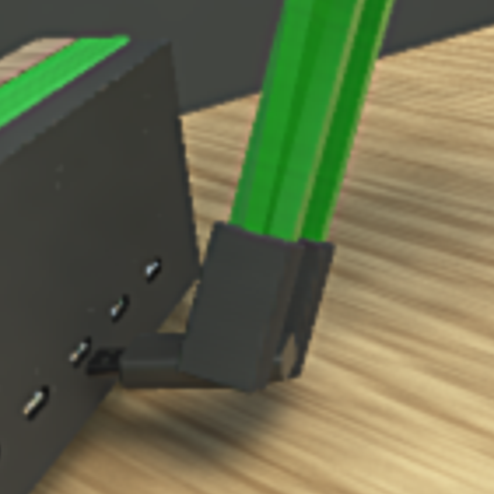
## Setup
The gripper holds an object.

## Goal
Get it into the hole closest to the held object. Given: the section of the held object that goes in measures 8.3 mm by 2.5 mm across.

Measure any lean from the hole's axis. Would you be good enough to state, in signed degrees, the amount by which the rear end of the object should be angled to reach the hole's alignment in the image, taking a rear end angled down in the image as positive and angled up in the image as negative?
+2.1°

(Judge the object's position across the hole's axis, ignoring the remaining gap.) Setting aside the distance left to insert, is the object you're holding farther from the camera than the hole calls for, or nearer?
Farther

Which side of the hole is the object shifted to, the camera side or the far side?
The far side, 4.0 mm.

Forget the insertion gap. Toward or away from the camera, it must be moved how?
Toward the camera

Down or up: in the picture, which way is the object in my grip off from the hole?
down

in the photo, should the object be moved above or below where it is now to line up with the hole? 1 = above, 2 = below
1

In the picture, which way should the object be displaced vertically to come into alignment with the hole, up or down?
Up
